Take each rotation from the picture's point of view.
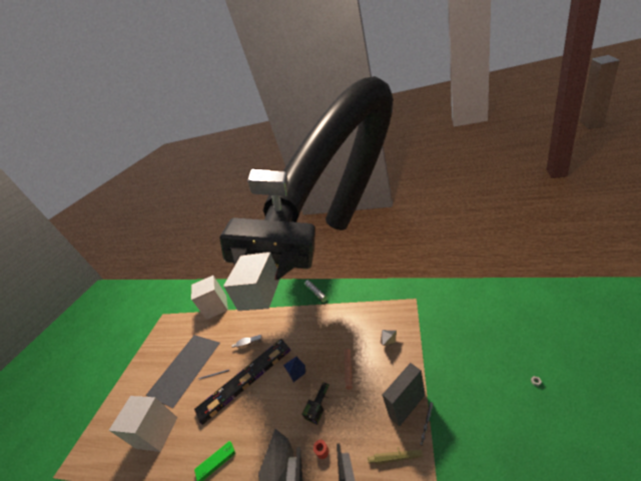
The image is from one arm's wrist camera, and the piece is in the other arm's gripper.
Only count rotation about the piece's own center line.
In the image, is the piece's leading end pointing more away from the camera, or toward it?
Toward
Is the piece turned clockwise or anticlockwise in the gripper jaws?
Anticlockwise
